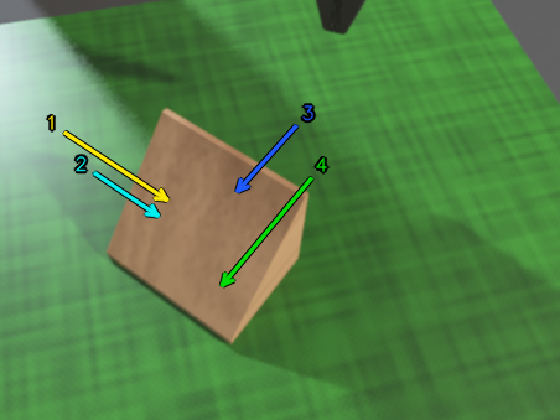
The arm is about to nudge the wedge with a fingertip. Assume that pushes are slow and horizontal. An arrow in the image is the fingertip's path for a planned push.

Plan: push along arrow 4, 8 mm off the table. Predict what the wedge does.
It slides, and turns clockwise by about 50° (seen from above).
